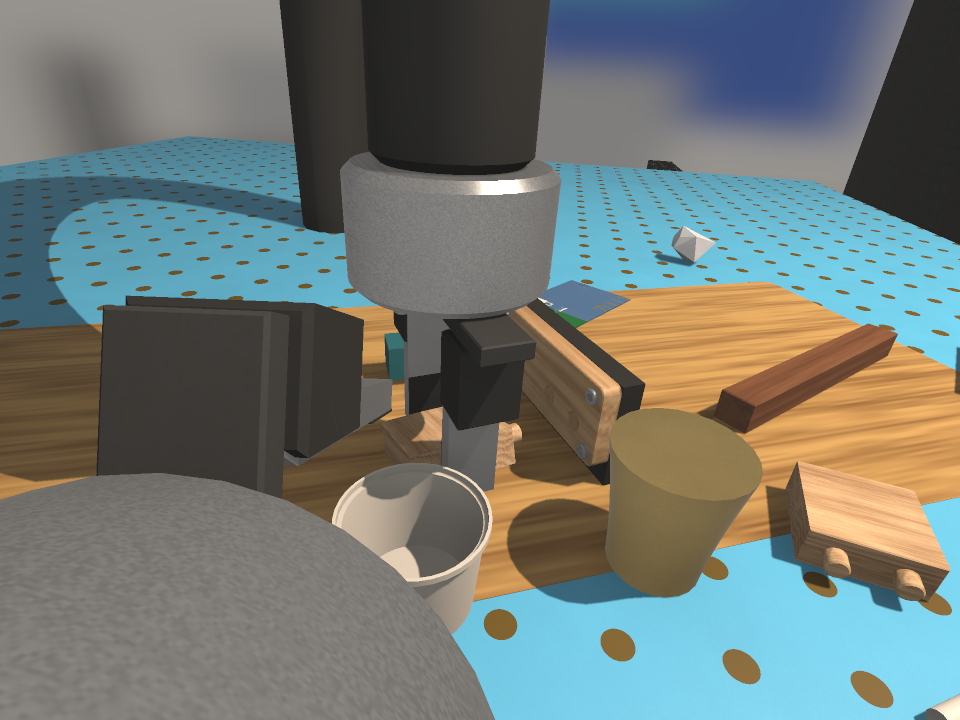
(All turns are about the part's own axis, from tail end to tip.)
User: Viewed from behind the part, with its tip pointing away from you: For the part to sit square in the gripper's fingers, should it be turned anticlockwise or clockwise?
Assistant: clockwise
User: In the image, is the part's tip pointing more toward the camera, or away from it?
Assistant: away
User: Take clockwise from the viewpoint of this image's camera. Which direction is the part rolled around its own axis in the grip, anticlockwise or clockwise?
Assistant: anticlockwise
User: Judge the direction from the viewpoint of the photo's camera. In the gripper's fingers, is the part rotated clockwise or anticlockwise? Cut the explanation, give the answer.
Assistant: anticlockwise
